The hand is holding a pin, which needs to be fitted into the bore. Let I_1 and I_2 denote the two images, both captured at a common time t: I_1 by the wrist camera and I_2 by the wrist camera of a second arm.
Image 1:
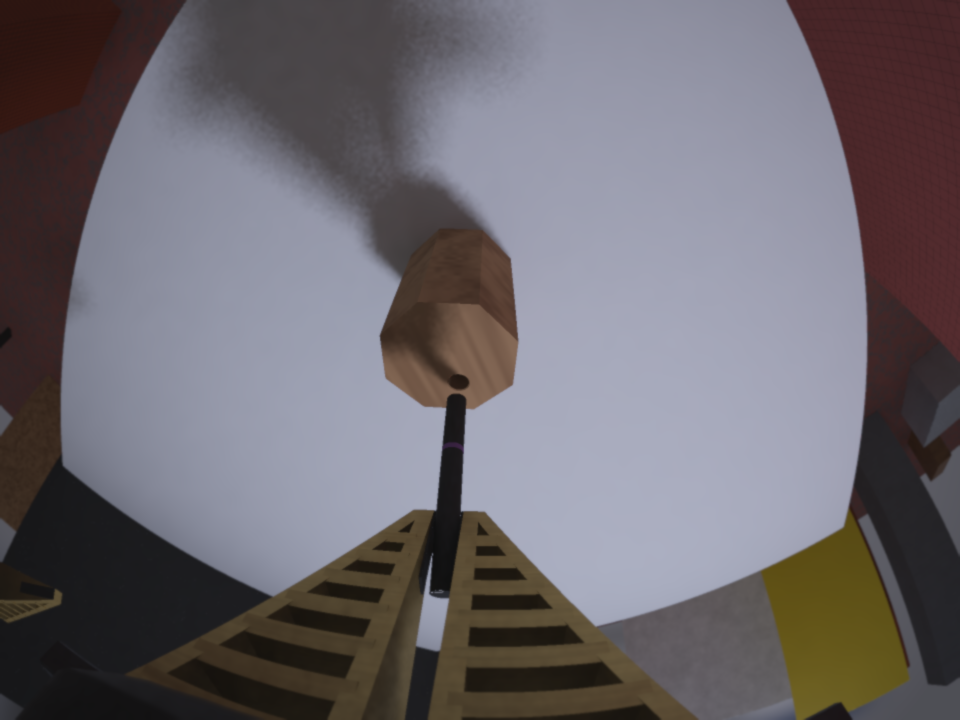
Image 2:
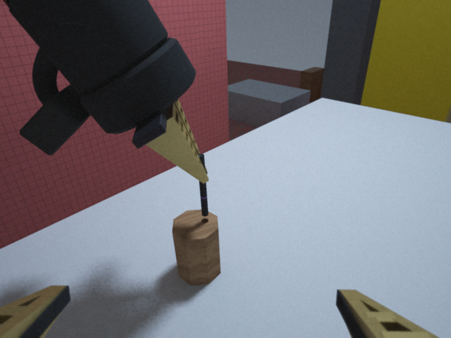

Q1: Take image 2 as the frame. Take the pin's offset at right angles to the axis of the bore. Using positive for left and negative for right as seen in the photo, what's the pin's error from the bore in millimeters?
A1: -0.7 mm
